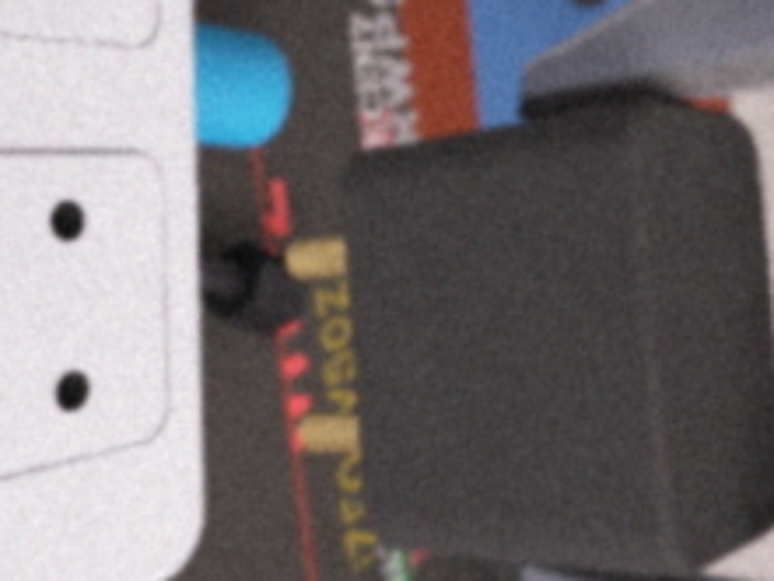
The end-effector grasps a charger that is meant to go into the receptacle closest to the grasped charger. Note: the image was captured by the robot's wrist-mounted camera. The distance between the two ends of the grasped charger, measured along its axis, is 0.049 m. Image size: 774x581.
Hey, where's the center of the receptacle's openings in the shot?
[70, 306]
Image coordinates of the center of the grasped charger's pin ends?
[304, 345]
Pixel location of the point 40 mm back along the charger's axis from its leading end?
[623, 331]
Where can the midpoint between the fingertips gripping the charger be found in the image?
[535, 327]
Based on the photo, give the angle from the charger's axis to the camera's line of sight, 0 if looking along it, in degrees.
46°
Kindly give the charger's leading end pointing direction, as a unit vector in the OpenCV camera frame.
[-0.78, 0.10, 0.61]
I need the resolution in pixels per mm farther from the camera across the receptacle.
7.5
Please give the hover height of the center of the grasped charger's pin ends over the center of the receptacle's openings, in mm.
20.6 mm
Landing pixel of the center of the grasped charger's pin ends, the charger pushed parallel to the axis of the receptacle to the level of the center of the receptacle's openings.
[178, 330]
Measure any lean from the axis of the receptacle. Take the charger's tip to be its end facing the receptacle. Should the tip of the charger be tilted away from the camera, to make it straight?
No
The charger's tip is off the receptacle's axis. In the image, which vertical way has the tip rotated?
Down
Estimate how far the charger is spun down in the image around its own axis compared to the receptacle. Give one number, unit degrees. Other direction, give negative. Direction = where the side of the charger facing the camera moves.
-3
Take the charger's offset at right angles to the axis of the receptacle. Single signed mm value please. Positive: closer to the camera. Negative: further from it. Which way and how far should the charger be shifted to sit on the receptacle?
16.2
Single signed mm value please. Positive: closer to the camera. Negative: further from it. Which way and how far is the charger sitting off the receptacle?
-16.2
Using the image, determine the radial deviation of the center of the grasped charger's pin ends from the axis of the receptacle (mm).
16.2 mm
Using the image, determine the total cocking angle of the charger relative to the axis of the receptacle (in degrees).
7°
